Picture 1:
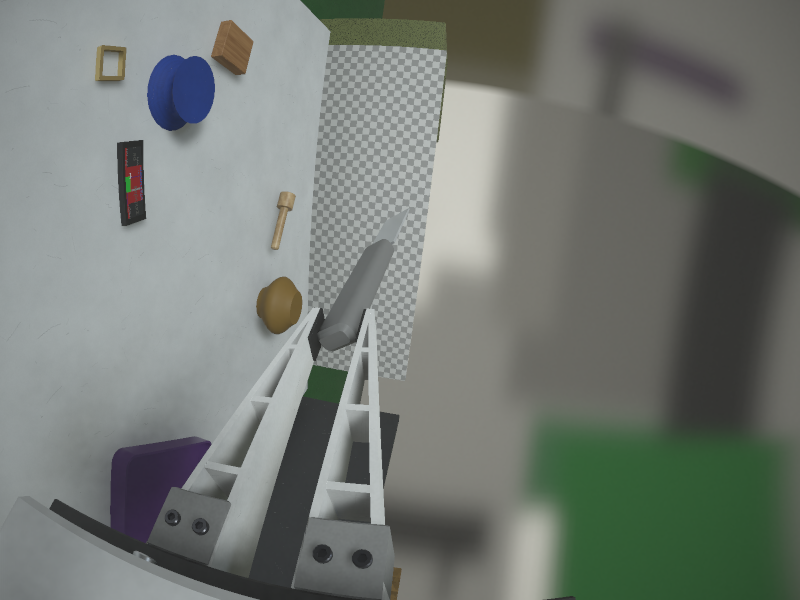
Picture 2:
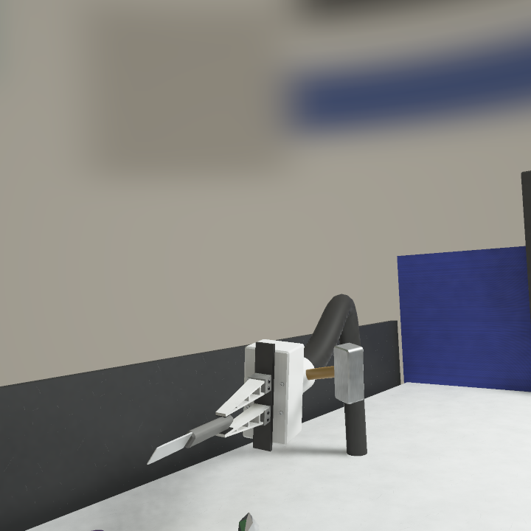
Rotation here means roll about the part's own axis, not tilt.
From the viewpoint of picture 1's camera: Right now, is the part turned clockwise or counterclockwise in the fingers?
Counterclockwise

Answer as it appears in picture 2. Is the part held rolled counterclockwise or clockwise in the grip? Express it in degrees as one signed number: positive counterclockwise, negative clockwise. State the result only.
-31

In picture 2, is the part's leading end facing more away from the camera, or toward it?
Toward
